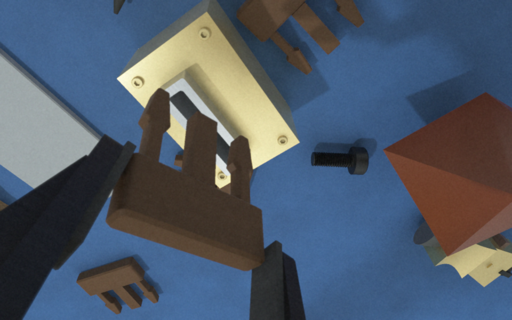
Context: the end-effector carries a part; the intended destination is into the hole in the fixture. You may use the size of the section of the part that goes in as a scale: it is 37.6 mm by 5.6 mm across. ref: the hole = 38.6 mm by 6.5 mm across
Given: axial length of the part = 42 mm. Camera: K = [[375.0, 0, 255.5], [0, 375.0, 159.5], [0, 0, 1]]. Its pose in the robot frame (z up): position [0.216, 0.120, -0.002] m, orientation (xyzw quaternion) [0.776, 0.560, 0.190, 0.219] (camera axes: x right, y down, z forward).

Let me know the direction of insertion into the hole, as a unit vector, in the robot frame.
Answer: [0.00, 0.00, -1.00]
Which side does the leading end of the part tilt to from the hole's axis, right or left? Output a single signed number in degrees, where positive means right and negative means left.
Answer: -3
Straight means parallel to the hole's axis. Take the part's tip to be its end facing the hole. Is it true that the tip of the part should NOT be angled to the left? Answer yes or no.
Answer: yes
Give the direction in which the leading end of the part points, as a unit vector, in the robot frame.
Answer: [-0.28, 0.10, -0.95]
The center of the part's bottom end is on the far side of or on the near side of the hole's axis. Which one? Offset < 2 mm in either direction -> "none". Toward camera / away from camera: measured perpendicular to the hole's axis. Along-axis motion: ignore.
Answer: Near side
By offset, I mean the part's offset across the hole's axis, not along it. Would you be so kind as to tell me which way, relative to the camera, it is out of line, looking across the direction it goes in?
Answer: Toward the camera
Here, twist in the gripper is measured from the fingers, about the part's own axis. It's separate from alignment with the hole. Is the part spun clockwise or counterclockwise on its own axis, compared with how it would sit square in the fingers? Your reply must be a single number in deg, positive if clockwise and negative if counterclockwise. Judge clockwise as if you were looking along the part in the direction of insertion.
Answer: 2
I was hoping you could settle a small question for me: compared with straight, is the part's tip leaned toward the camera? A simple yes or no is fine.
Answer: Yes
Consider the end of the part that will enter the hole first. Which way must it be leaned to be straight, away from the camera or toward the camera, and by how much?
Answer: Away from the camera, 17°
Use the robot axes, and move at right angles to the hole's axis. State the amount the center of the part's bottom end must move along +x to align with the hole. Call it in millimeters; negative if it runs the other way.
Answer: 17.6
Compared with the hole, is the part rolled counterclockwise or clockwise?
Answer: Counterclockwise
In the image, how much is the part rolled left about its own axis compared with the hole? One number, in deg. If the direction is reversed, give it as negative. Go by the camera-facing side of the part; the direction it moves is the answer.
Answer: 14
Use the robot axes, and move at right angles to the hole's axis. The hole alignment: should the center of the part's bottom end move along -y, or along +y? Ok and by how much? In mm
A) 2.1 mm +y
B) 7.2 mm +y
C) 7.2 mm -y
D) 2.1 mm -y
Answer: C
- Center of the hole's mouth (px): (206, 131)
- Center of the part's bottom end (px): (202, 120)
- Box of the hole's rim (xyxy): [168, 89, 241, 167]
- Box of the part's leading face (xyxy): [148, 86, 249, 148]
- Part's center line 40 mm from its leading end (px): (193, 237)
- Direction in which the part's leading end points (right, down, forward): [-0.04, -0.78, 0.63]
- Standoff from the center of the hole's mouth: 27.1 mm
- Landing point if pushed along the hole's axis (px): (207, 86)
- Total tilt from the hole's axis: 17 degrees
